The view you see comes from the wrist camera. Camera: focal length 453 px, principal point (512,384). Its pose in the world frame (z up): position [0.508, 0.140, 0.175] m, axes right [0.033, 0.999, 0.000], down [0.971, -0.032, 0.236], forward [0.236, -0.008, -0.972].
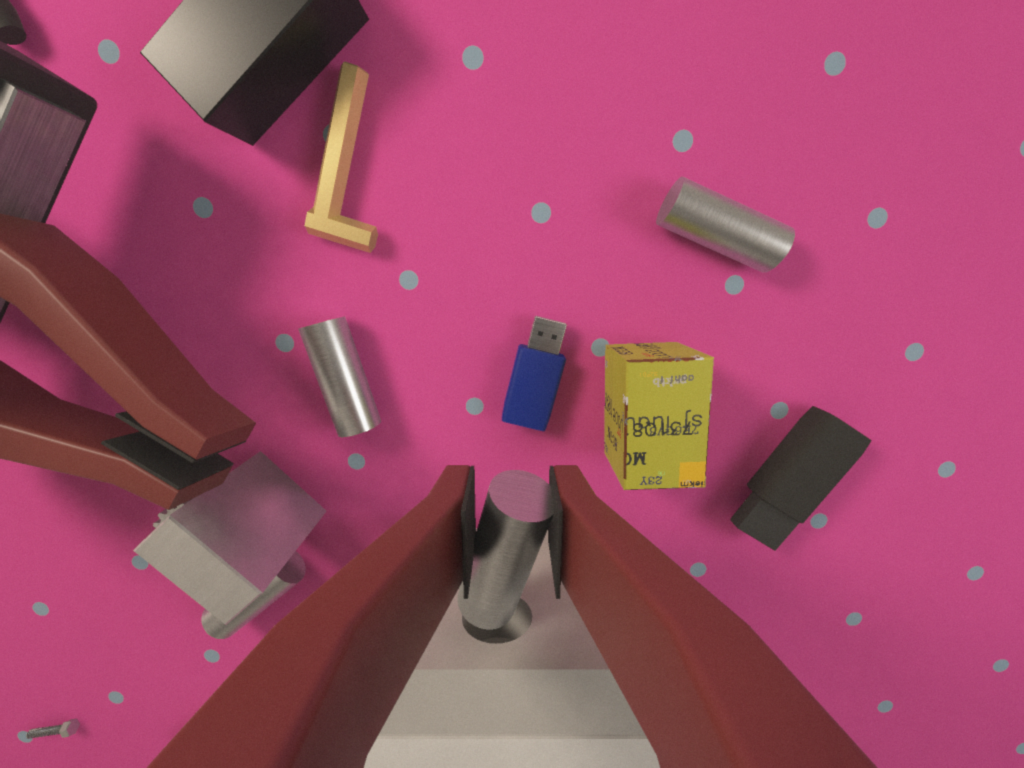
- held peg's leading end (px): (486,600)
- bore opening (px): (497,615)
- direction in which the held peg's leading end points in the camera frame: [-0.24, 0.84, 0.50]
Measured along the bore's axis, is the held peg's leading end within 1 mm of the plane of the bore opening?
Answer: no
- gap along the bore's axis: 7.9 mm
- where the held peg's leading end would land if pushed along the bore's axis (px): (487,624)
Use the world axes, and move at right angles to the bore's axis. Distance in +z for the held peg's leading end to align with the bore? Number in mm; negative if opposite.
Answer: -3.2
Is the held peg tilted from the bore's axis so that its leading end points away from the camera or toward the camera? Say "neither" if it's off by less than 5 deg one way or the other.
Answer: away
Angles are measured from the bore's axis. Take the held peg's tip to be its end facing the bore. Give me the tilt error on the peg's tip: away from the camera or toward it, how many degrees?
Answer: Away from the camera, 18°
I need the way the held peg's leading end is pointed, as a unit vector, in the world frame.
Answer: [0.92, -0.27, -0.28]
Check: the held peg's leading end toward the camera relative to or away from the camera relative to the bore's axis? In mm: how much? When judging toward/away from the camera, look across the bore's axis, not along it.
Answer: 3.1 mm toward
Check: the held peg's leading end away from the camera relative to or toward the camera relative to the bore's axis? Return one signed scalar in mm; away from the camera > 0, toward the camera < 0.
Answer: -3.1
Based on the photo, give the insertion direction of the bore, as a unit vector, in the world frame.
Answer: [1.00, -0.03, 0.00]
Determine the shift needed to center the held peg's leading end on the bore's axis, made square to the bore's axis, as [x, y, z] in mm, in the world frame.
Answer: [0.1, 2.8, -3.2]
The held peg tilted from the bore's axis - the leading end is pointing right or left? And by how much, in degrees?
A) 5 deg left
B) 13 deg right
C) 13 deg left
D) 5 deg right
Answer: C
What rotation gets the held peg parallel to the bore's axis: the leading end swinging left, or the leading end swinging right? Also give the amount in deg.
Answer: 13 deg right
